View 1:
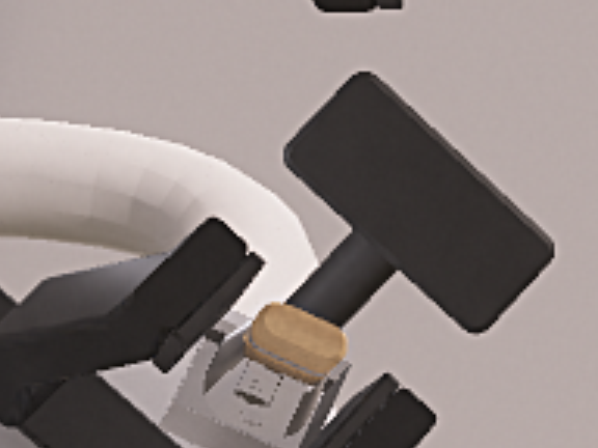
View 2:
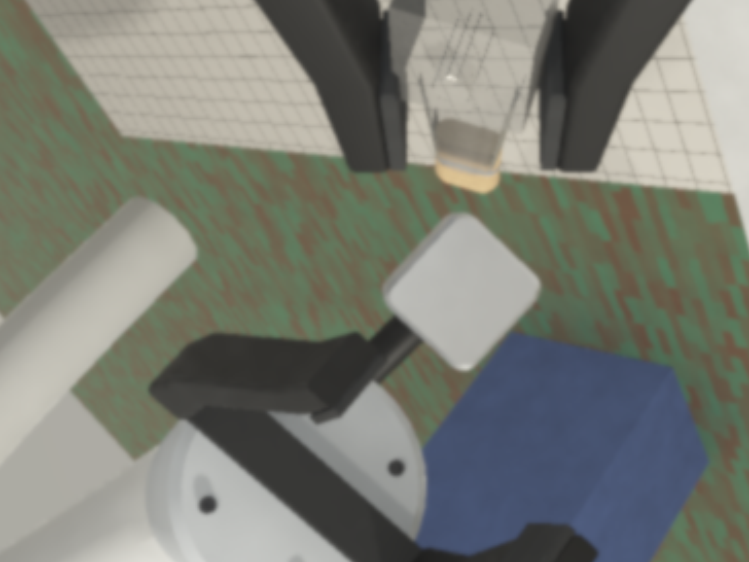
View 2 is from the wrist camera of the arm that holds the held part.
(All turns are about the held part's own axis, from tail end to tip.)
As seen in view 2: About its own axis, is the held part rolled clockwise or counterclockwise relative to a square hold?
clockwise
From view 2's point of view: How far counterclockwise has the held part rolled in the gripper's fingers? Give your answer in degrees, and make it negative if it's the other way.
-17
